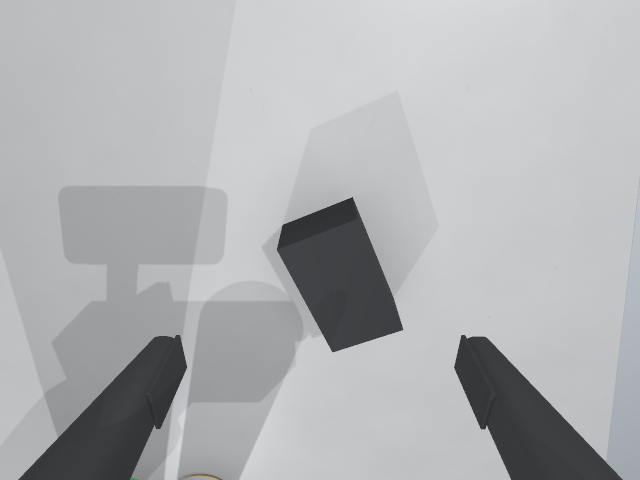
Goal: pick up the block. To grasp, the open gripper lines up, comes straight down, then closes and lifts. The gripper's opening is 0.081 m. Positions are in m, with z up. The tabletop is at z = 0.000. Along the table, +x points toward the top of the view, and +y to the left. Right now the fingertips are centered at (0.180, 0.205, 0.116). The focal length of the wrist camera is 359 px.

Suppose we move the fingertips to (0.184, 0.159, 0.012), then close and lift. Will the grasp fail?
Yes.

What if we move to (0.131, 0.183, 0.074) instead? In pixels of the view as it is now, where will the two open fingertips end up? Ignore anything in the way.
(278, 366) and (454, 366)

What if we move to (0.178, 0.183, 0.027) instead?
(285, 230) and (440, 230)

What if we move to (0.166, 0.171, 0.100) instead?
(300, 348) and (530, 348)

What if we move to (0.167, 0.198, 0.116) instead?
(210, 382) and (470, 382)

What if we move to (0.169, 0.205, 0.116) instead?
(189, 377) and (451, 377)

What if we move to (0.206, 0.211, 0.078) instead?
(190, 221) and (415, 221)

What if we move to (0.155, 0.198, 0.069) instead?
(244, 317) and (426, 317)

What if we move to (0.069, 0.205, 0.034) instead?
(257, 390) and (383, 390)
